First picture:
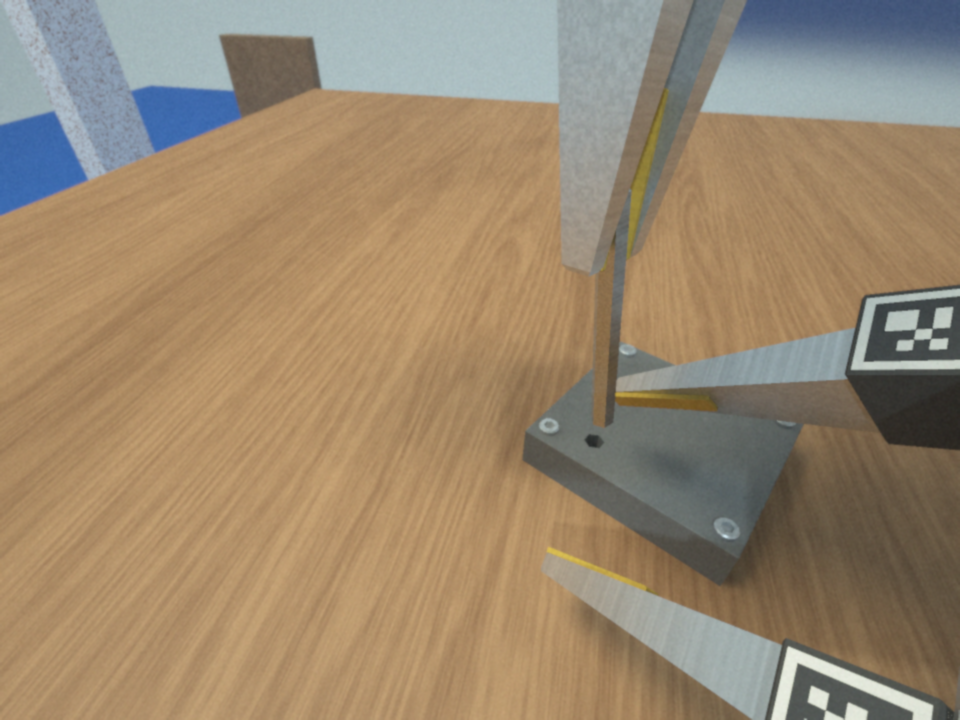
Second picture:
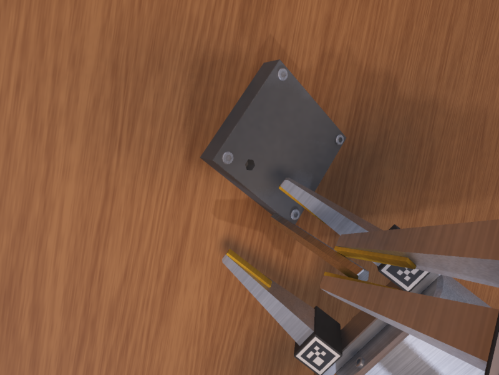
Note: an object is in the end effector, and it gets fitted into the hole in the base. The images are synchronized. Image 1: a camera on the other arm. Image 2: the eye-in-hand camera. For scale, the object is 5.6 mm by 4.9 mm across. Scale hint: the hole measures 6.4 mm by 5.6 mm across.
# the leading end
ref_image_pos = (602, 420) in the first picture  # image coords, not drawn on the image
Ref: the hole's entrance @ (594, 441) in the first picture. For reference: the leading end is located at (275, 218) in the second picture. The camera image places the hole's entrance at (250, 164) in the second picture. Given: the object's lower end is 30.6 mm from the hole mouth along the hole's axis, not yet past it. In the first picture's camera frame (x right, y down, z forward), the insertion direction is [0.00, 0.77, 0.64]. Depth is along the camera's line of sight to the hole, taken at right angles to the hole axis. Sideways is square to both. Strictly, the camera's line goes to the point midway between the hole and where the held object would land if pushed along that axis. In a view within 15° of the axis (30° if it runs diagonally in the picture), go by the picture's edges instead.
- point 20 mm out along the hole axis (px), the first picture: (605, 395)
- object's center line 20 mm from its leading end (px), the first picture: (605, 361)
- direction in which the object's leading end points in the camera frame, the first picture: [0.14, 0.71, 0.69]
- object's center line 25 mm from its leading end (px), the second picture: (304, 238)
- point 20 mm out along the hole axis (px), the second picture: (272, 169)
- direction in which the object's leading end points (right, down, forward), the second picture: [-0.41, -0.24, 0.88]
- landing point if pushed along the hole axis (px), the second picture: (240, 205)
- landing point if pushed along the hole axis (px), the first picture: (583, 495)
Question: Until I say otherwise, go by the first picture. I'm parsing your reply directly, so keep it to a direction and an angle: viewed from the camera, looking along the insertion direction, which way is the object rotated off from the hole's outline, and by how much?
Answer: clockwise 19°
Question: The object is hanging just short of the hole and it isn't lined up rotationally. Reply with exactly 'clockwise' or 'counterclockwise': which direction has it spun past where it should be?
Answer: clockwise
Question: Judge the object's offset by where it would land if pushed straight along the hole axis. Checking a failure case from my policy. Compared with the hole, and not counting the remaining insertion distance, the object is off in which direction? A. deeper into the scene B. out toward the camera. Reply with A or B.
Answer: B
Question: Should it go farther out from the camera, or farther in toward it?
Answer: Farther out from the camera, 21.7 mm.
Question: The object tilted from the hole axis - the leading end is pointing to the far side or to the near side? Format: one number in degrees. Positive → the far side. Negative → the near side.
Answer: 7
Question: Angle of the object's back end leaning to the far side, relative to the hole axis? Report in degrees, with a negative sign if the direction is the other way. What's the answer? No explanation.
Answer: -7
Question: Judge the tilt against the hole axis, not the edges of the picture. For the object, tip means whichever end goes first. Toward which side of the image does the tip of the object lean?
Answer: Right
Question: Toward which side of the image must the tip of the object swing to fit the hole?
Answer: Left
